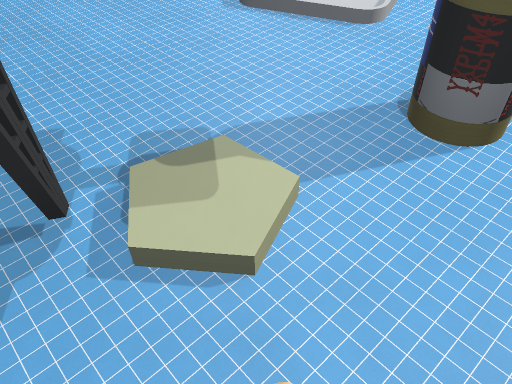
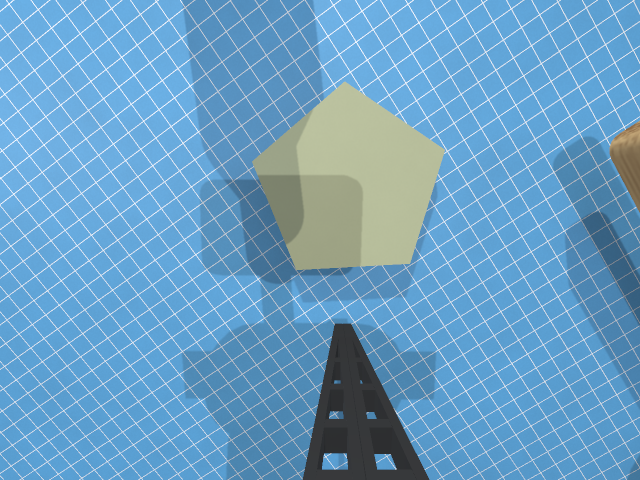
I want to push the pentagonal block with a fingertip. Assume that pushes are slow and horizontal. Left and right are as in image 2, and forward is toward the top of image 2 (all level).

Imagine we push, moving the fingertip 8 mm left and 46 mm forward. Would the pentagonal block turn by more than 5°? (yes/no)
yes

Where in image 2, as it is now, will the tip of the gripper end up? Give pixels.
(325, 235)

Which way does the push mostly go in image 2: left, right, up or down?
up

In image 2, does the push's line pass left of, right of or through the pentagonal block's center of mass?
Left of it
